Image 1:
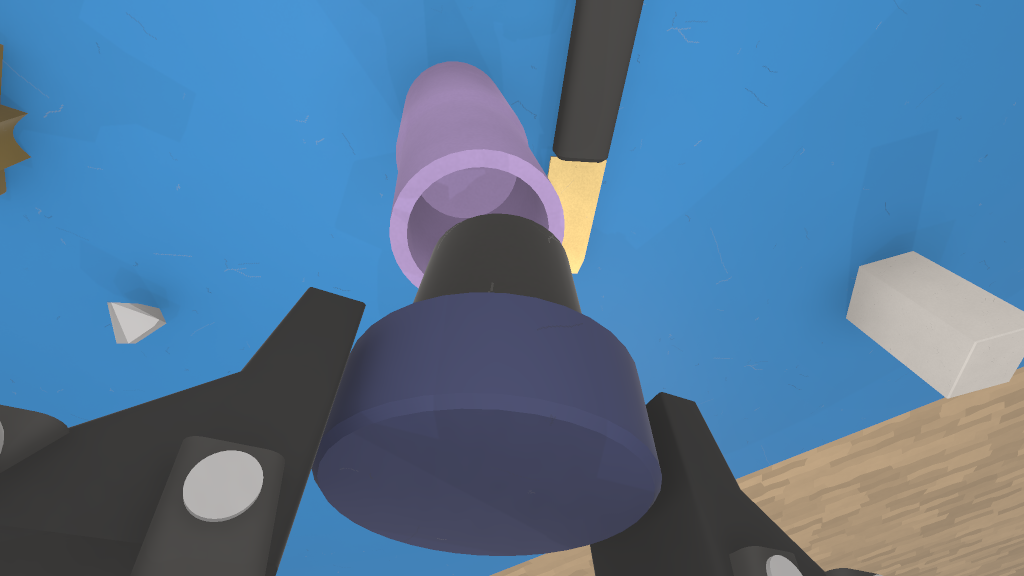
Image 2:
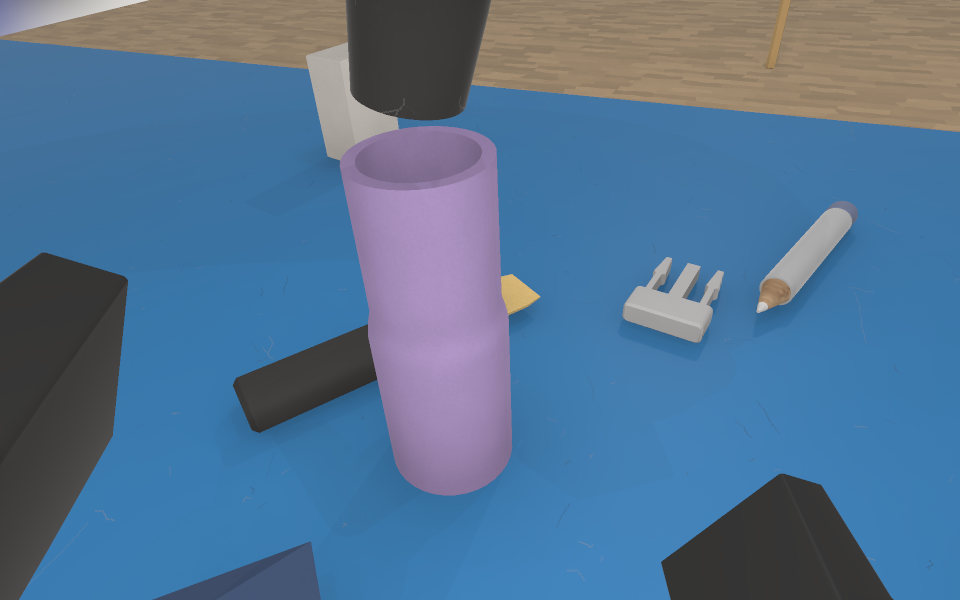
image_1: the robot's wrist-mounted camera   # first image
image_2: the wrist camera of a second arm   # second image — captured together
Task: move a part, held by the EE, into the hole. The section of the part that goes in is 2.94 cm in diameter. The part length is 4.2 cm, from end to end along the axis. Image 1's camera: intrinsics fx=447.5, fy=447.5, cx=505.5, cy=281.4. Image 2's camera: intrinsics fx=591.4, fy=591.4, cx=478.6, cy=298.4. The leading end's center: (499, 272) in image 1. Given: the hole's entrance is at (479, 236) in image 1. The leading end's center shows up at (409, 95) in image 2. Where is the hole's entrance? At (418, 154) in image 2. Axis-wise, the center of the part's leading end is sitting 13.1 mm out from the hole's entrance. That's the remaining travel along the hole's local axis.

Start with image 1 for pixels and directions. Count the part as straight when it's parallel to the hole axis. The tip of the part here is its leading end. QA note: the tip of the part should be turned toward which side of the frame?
Left
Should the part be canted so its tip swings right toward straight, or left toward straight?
Left
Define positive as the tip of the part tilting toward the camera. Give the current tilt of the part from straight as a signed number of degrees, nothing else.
7
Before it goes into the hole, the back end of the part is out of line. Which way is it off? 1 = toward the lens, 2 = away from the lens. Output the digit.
2
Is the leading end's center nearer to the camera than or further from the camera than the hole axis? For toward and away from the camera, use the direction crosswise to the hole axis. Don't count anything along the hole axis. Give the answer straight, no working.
Further
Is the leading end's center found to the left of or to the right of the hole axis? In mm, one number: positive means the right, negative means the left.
+2
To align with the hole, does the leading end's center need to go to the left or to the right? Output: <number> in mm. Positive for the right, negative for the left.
-2
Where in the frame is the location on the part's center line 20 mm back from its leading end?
(494, 355)
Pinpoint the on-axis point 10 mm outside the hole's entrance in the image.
(484, 260)
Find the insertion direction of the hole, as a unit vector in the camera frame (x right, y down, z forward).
[-0.14, -0.55, 0.83]
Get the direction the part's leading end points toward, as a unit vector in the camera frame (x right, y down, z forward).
[0.03, -0.67, 0.75]
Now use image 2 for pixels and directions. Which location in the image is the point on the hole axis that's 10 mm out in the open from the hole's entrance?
(413, 113)
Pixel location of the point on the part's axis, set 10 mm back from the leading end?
(413, 50)
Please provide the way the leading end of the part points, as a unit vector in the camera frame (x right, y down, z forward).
[-0.17, 0.76, 0.63]
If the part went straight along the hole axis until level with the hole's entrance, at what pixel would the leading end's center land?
(415, 150)
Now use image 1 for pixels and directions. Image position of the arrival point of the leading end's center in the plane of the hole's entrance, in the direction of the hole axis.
(491, 239)
